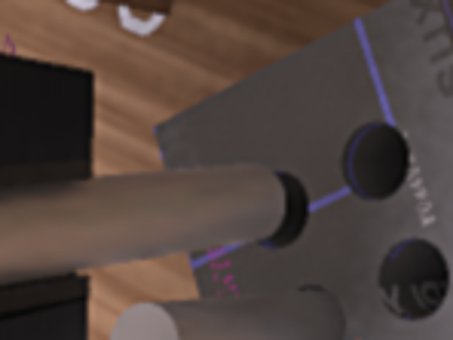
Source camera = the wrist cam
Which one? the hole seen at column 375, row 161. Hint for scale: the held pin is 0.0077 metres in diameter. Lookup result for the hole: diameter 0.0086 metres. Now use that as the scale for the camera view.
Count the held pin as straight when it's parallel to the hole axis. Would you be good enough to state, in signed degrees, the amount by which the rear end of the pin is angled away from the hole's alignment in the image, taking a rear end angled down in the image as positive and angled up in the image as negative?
+6°
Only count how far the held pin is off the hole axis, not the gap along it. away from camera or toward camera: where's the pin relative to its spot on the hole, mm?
away from camera, 5.9 mm
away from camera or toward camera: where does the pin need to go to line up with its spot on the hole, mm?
toward camera, 5.9 mm
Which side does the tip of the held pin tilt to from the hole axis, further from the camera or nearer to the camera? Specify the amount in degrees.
0 degrees
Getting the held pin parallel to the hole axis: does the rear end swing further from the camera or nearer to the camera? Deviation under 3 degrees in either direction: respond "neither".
neither
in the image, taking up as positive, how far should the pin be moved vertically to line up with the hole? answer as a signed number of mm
+4.9 mm
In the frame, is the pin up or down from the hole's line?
It's down from the line in the frame.
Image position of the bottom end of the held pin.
(252, 201)
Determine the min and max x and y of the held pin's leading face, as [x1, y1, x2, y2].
[221, 163, 285, 240]
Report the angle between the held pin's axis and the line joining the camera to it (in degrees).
40 degrees
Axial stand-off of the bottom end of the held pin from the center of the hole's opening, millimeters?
11.5 mm
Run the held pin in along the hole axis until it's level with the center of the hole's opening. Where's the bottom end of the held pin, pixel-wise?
(324, 204)
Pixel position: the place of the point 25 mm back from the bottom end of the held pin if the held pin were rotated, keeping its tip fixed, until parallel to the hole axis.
(39, 195)
